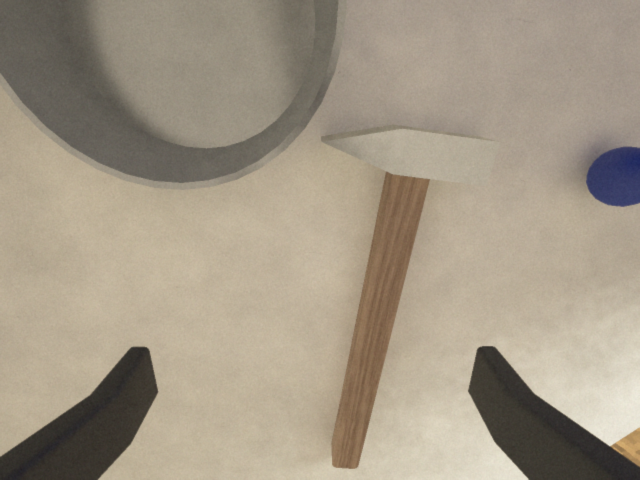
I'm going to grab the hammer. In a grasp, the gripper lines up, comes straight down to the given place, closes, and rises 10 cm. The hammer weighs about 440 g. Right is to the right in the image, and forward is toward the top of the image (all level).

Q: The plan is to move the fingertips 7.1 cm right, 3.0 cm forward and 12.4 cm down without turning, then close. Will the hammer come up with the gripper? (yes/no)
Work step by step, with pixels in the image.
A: Open fingertips: (345, 185) and (514, 186)
Their height above the table: 1.2 cm
Way in: clear.
The fingers overlap it by 1.3 cm from their tips.
Width at the pads: 5.5 cm
Once gripped, the pads press on it about 5° from head-on.
Weight: about 440 g
Center of mass: (410, 185), 1.0 cm horizontally from the middle of where it's gripped
The pads can hold that.
Answer: yes

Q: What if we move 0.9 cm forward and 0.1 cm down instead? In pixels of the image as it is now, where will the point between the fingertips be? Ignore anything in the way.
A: (314, 348)

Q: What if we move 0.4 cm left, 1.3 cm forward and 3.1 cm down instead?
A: (304, 288)
